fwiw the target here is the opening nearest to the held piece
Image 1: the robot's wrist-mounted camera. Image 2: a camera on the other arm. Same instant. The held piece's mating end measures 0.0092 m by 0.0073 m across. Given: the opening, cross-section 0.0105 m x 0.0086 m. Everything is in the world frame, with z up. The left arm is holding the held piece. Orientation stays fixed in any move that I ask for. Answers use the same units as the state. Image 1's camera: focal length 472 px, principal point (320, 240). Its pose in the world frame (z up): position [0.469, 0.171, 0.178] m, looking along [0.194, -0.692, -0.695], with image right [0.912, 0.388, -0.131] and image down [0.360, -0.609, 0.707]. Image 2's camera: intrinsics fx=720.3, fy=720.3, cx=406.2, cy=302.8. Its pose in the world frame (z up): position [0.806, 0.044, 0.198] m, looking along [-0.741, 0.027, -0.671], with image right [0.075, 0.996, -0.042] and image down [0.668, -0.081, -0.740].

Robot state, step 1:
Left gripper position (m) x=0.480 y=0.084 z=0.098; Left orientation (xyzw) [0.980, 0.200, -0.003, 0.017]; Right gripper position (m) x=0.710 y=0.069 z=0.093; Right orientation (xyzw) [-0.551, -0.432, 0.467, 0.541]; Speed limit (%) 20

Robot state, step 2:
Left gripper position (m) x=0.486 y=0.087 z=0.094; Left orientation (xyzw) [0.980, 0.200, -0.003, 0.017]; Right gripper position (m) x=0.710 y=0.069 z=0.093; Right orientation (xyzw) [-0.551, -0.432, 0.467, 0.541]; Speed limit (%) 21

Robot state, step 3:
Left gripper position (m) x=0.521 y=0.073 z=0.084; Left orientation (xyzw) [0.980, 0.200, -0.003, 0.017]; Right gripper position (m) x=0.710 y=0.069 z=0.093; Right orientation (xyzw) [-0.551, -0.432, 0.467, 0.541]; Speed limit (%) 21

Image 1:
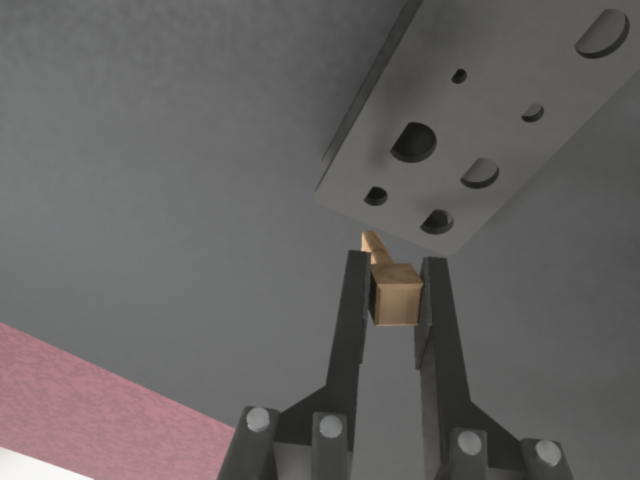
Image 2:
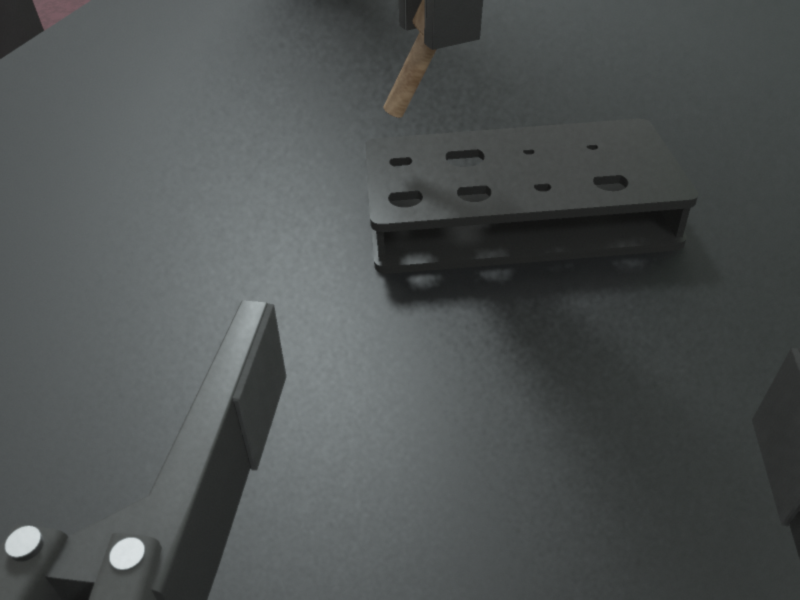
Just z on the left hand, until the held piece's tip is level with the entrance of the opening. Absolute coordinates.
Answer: x=0.521 y=0.073 z=0.059
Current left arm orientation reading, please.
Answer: [0.980, 0.200, -0.003, 0.017]
